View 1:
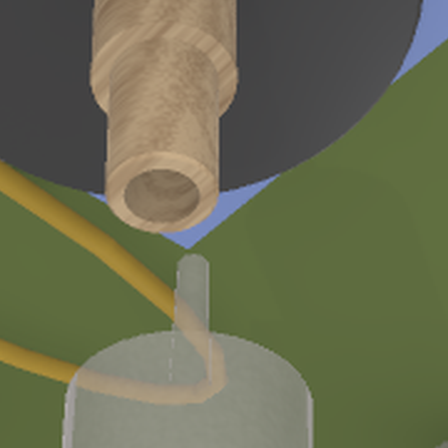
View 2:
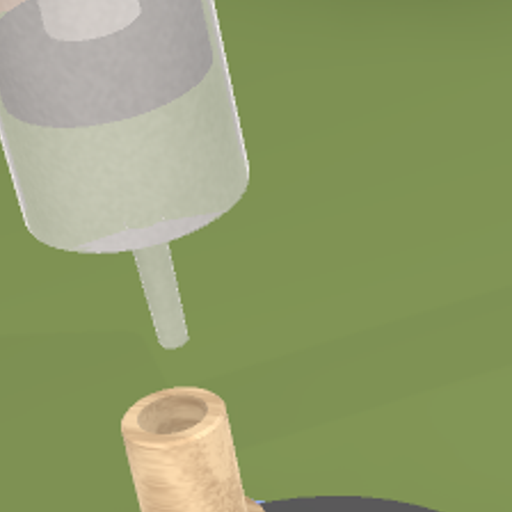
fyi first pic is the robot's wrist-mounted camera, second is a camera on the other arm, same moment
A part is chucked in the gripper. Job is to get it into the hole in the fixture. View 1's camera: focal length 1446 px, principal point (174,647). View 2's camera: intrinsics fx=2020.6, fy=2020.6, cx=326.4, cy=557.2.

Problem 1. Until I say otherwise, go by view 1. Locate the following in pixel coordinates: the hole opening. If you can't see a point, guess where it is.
(161,196)
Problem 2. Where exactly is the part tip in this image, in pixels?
(193,265)
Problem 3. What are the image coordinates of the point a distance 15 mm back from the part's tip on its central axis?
(189,385)
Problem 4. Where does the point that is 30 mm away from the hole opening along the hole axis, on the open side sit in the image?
(157,445)
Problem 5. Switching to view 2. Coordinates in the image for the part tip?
(173,340)
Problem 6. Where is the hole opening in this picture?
(172,414)
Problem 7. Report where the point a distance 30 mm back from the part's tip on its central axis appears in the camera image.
(109,84)
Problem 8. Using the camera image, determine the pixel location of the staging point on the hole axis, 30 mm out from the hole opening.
(114,162)
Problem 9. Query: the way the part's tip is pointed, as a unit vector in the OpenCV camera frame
[0.17, 0.77, 0.61]
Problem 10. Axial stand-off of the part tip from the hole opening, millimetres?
7 mm
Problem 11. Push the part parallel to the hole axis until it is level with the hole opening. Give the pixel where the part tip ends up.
(186,394)
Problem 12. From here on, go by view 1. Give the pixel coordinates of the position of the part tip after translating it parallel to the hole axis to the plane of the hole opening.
(193,211)
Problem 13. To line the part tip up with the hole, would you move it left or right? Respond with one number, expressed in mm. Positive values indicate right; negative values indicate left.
-3
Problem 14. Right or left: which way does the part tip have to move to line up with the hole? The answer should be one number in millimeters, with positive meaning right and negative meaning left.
-3
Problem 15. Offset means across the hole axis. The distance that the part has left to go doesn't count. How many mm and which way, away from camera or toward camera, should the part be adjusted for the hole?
2 mm toward the camera.
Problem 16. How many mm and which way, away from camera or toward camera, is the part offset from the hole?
2 mm away from the camera.
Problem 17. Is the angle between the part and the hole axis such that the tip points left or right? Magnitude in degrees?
right, 1°
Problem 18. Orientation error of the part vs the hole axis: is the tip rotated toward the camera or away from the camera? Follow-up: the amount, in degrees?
away, 1°
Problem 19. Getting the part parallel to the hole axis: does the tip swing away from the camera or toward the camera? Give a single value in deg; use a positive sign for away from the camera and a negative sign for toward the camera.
-1
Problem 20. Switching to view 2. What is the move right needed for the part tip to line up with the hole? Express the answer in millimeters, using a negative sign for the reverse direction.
-2
